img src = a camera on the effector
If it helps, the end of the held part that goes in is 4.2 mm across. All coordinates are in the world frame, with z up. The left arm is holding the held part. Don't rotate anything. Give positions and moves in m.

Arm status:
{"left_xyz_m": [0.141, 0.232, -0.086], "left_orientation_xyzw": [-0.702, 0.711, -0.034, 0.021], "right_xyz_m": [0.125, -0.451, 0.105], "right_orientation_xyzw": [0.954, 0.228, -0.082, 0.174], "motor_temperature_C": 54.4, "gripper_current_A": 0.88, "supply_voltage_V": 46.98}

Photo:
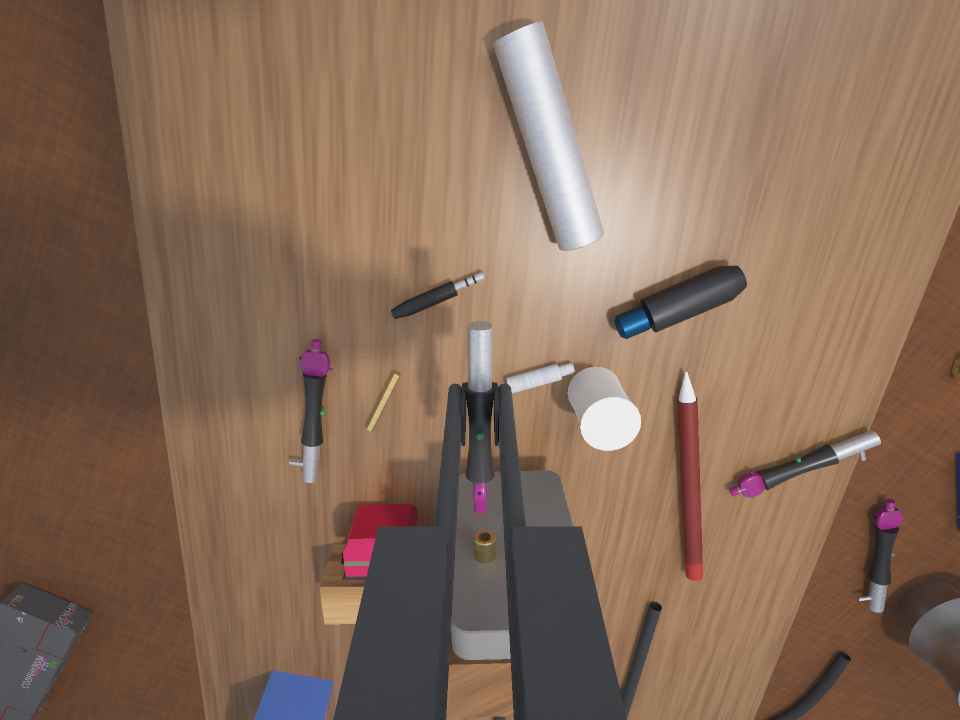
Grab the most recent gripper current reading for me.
0.88 A
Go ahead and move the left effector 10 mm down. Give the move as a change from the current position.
[0.000, 0.000, -0.010]
